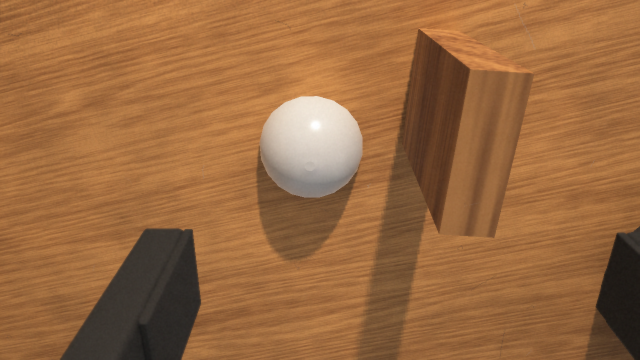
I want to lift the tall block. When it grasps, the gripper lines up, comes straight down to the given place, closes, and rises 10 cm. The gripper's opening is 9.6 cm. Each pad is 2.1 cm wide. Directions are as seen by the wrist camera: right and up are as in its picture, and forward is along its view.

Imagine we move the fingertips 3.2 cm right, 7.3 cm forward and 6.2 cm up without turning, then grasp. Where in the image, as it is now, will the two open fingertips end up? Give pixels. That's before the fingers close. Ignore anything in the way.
[328, 72] and [579, 73]

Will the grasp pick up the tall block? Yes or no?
Yes

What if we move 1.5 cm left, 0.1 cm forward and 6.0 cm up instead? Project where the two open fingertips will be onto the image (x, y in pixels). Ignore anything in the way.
[136, 15] and [541, 17]
